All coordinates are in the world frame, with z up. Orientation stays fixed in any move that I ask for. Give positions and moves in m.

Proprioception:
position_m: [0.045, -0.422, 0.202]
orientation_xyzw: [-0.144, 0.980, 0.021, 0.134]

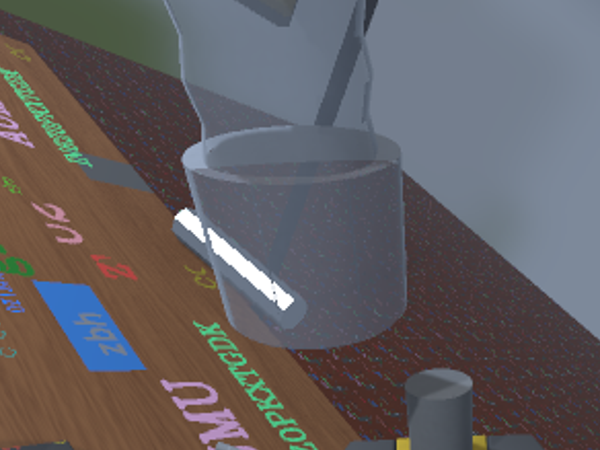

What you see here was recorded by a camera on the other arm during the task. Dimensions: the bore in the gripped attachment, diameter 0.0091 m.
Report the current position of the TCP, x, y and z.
[0.045, -0.422, 0.202]
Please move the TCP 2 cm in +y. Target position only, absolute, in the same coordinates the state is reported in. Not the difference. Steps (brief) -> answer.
Now at [0.045, -0.422, 0.202]
Move by [0.000, 0.020, 0.000]
x: 0.045 + 0.000 = 0.045
y: -0.422 + 0.020 = -0.402
z: 0.202 + 0.000 = 0.202
Final answer: [0.045, -0.402, 0.202]
